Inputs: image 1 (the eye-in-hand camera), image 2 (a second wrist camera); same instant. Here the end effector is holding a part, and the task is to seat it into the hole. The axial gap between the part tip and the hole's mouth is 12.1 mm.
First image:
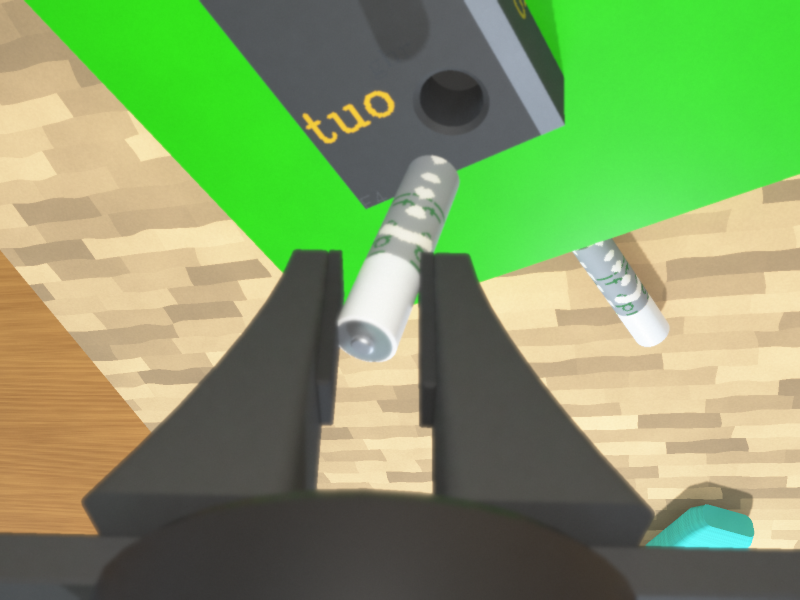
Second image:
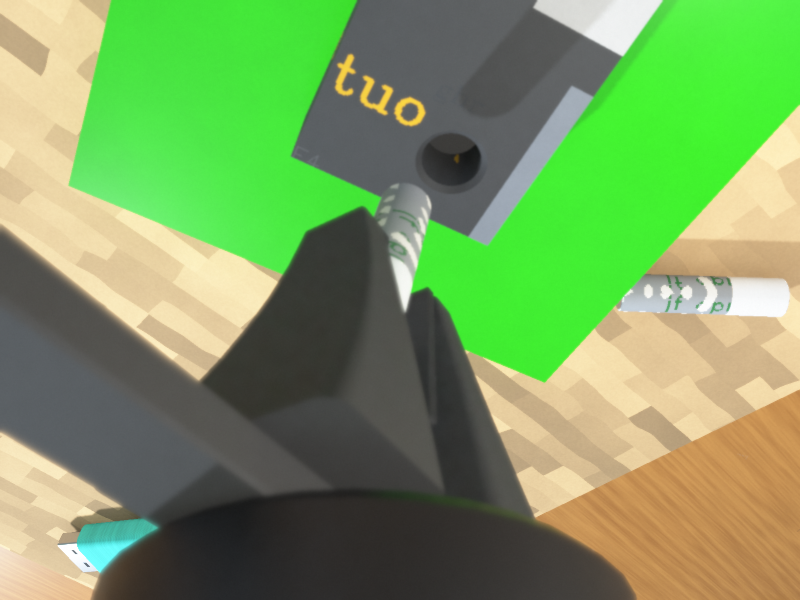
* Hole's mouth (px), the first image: (450, 102)
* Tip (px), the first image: (433, 176)
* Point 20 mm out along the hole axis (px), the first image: (440, 163)
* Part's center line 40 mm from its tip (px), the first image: (371, 323)
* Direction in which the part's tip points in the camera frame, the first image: [0.28, -0.69, 0.66]
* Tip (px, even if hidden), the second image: (405, 206)
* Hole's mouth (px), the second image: (451, 163)
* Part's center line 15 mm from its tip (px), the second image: (394, 241)
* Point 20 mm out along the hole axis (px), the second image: (448, 216)
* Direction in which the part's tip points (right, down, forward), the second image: [0.15, -0.54, 0.83]
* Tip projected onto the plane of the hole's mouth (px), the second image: (409, 175)
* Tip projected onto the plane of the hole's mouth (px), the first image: (440, 141)

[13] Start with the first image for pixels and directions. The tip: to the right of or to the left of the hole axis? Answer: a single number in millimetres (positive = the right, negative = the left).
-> -0.8

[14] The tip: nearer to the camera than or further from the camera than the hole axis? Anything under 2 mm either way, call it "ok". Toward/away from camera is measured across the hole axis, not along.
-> Further

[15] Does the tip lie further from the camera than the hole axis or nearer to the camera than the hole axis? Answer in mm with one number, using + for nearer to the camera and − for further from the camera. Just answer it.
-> -9.3

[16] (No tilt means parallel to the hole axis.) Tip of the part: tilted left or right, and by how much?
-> Right by 8°

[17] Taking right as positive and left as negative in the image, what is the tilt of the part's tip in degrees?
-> 8°

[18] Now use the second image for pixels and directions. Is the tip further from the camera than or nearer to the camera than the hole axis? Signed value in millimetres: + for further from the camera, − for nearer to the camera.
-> 3.7

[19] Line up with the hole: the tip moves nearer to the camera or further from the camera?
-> Nearer
